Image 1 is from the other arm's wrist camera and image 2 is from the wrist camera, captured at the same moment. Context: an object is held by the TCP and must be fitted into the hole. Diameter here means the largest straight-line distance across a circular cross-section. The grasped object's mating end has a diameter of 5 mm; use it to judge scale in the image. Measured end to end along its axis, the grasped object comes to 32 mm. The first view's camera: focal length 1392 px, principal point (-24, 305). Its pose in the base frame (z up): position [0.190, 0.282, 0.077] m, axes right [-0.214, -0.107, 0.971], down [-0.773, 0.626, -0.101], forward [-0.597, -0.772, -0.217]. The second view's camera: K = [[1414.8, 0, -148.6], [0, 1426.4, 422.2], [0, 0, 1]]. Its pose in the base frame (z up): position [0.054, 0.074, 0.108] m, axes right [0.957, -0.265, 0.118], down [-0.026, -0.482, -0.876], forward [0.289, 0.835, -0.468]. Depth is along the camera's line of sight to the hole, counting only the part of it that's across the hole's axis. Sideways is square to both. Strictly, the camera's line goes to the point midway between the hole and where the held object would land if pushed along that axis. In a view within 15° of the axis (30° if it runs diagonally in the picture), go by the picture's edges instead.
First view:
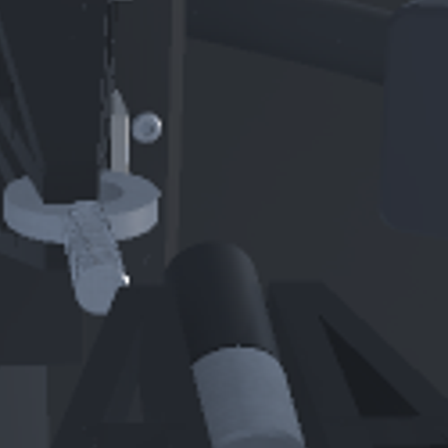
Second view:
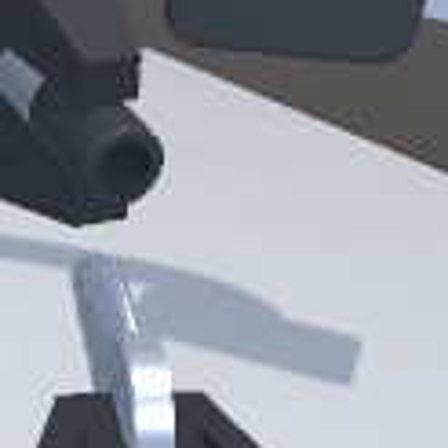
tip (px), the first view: (102, 290)
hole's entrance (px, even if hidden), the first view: (208, 277)
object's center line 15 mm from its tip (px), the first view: (88, 234)
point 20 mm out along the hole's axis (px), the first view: (179, 156)
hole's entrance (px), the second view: (124, 169)
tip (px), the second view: (96, 273)
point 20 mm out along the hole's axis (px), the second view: (224, 281)
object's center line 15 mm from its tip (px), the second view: (119, 368)
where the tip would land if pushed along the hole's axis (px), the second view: (86, 260)
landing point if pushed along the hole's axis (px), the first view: (104, 307)
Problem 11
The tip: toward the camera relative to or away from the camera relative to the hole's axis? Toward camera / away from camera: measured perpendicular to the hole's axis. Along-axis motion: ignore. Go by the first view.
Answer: away
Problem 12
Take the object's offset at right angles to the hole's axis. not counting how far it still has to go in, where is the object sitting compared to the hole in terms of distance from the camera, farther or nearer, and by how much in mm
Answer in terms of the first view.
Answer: farther, 1.2 mm
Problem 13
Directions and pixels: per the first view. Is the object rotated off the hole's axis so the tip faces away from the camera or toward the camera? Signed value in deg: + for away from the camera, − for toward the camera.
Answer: -15
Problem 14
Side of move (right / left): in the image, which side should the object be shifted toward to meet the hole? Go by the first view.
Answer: Right
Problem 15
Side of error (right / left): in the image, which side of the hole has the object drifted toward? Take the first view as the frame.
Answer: Left
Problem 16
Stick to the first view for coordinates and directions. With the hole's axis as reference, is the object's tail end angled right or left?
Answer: left
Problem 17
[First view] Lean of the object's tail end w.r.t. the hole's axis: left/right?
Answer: left
